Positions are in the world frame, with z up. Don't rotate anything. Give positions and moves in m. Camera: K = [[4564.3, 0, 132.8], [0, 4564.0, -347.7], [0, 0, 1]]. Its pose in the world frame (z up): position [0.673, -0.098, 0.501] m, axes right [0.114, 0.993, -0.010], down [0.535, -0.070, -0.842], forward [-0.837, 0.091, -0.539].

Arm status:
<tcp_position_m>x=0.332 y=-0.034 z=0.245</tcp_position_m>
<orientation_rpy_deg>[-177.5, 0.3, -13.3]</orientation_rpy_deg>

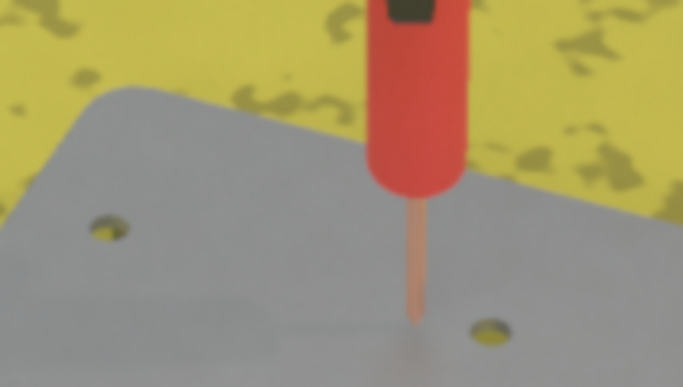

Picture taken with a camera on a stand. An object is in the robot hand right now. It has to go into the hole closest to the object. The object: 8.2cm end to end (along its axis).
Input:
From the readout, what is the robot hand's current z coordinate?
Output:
0.245
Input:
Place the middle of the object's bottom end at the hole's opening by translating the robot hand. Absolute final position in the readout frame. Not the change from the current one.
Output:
x=0.334 y=-0.026 z=0.245
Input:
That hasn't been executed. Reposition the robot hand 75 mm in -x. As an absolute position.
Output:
x=0.257 y=-0.034 z=0.245
